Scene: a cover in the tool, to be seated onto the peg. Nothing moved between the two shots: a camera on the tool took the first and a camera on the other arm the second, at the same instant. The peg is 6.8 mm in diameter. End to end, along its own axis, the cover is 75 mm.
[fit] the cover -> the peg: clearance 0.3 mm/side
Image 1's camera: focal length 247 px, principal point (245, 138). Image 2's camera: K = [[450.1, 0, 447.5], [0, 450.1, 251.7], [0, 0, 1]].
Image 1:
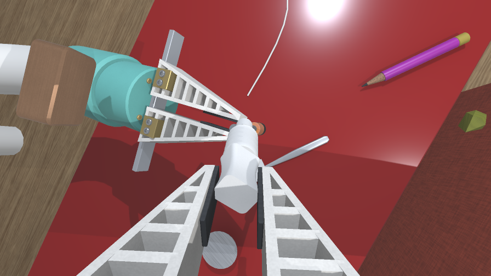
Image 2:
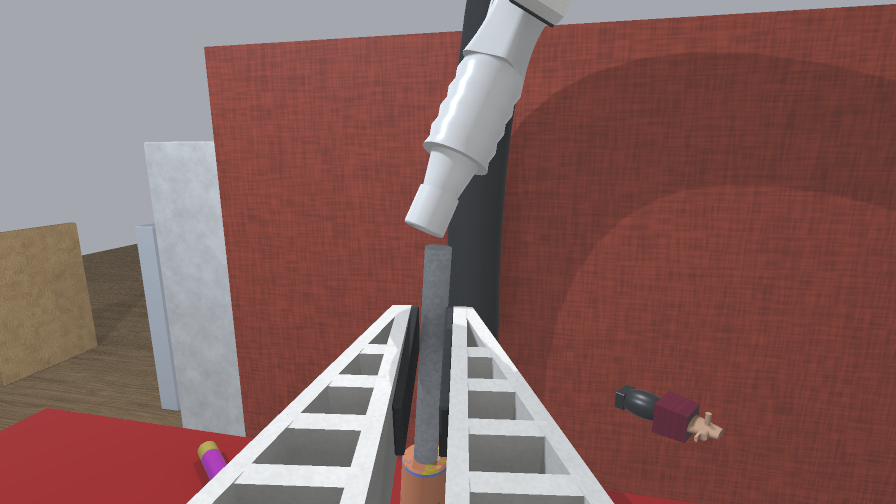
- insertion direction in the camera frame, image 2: [-0.06, 0.97, 0.25]
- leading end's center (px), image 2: (423, 229)
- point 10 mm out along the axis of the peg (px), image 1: (229, 128)
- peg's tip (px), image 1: (233, 128)
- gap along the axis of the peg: 2.7 mm
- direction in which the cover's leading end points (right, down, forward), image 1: [0.04, -0.44, 0.90]
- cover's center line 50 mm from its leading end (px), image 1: (239, 163)
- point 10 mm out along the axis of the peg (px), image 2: (440, 208)
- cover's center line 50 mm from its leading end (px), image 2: (497, 62)
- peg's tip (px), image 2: (438, 247)
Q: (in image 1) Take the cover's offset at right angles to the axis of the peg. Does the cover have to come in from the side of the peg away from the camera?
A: No
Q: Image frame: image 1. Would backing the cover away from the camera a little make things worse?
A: No
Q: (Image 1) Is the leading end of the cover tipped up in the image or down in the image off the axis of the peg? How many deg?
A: up, 23.5°
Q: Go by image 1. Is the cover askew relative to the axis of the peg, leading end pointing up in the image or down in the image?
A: up
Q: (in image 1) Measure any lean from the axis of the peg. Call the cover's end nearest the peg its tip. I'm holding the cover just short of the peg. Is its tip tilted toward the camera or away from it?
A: Away from the camera.
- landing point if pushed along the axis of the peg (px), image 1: (245, 125)
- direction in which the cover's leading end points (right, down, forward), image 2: [-0.40, 0.91, -0.06]
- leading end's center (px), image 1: (244, 125)
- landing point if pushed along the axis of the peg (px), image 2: (422, 239)
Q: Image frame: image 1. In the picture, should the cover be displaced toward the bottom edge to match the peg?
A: Yes
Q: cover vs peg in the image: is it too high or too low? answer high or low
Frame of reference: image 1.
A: high
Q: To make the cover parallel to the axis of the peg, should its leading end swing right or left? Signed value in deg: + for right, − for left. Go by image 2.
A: 20.6
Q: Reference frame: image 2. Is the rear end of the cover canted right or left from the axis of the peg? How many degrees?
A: right, 20.6°
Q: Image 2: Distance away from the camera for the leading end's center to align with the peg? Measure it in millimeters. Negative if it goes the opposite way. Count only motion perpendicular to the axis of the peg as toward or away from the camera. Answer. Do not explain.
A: -7.7
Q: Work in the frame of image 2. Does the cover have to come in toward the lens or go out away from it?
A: in
